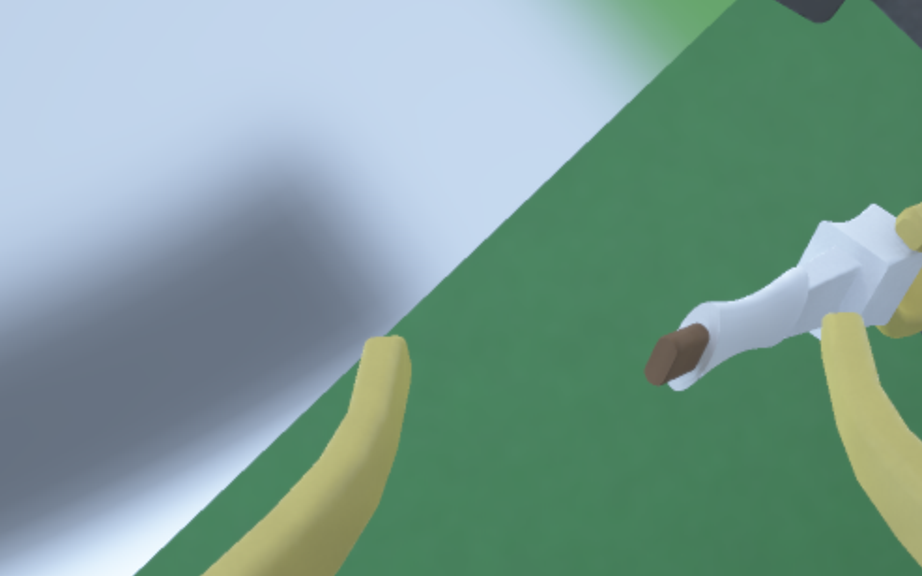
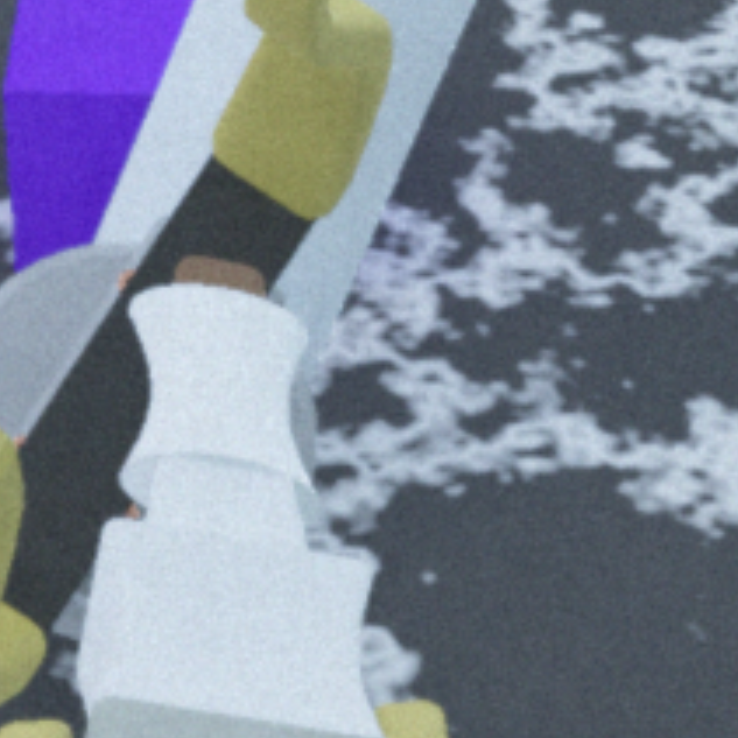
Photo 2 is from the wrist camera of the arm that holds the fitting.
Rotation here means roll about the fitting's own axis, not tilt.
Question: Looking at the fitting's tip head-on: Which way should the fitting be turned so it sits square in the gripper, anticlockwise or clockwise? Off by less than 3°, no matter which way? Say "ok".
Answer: Clockwise
